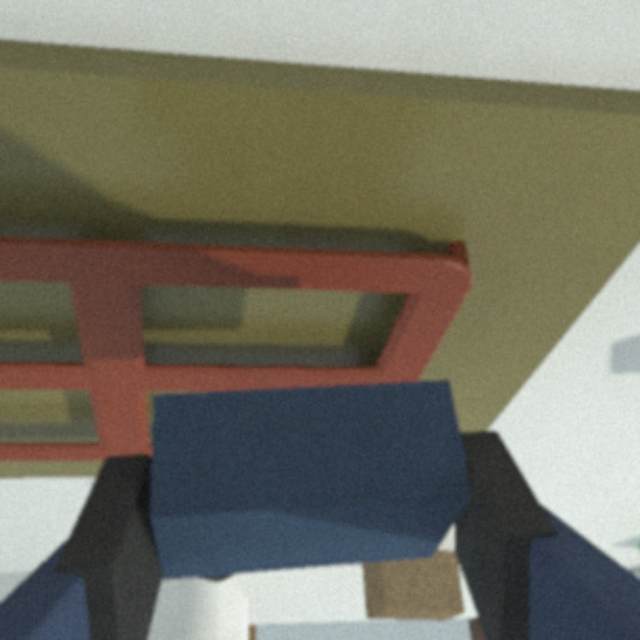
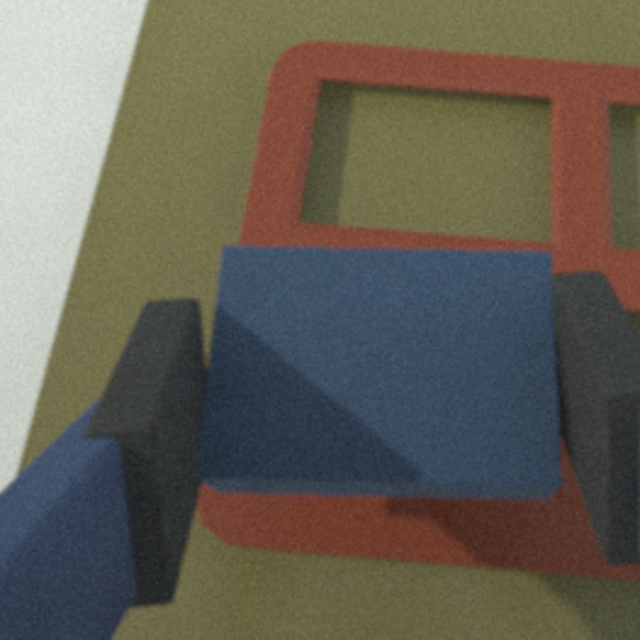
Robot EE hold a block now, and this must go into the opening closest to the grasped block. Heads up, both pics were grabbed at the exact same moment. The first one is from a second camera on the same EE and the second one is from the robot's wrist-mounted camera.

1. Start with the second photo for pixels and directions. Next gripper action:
Tilt the block's back end 2° right and 3° up in the image, pivoting on its leading end. Turn it 3° clockwise, as seen from its back end. Move the block 4.9 mm right and 7.0 mm up in the image. Then push it straight in.
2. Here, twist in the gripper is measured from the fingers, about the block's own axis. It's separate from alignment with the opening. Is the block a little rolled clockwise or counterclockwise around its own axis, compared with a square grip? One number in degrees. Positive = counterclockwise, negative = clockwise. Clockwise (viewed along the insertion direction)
-5
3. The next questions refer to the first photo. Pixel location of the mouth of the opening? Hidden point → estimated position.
(270, 335)
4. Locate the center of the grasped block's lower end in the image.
(299, 427)
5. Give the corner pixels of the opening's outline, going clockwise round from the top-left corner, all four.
(139, 288), (411, 296), (376, 372), (144, 370)
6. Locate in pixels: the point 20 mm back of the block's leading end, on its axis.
(307, 530)
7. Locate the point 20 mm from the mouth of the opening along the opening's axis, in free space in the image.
(272, 422)
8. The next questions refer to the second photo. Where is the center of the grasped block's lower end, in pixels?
(387, 386)
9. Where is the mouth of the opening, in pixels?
(413, 380)
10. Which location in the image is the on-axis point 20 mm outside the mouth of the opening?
(416, 352)
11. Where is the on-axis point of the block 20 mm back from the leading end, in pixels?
(382, 360)
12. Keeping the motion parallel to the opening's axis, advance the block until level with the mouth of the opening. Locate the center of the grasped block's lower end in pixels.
(387, 416)
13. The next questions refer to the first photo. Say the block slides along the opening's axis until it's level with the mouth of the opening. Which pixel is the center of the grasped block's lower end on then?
(294, 319)
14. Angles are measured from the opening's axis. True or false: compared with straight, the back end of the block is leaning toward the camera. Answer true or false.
true
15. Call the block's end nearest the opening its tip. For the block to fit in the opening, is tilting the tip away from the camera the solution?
No
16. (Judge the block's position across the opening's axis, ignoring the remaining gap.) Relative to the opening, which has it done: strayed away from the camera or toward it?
toward
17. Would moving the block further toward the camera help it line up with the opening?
No
